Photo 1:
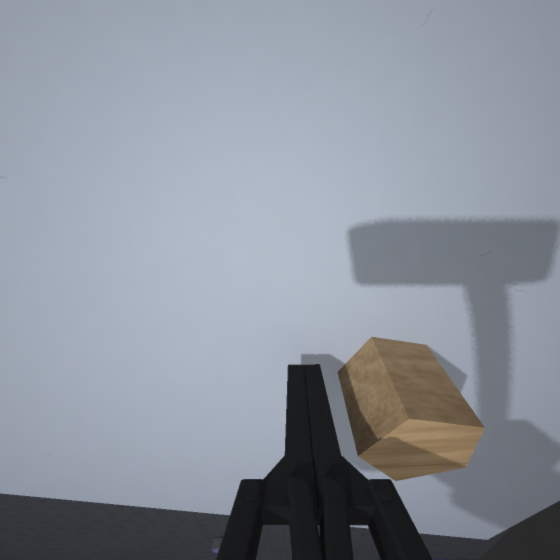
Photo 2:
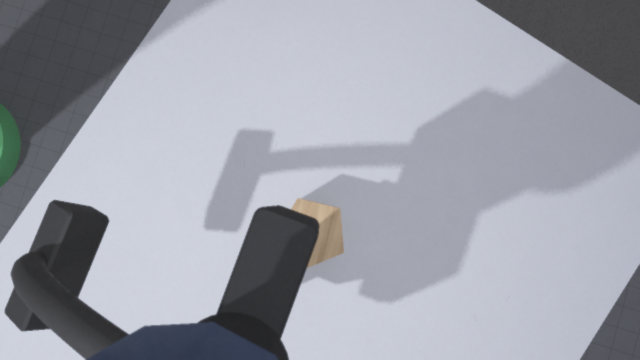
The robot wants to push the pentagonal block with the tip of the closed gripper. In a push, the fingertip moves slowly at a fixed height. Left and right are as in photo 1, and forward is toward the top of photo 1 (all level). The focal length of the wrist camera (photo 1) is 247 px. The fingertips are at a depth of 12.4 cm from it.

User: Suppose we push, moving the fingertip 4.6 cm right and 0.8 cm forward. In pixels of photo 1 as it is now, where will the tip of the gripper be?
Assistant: (399, 364)

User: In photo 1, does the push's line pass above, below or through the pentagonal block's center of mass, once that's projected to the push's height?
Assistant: Above it

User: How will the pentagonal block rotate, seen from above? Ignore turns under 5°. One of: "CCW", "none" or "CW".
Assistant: CW

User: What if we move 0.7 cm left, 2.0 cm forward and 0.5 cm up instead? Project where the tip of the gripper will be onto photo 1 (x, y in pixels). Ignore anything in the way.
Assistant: (290, 353)

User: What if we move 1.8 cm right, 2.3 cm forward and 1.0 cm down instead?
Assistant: (340, 327)
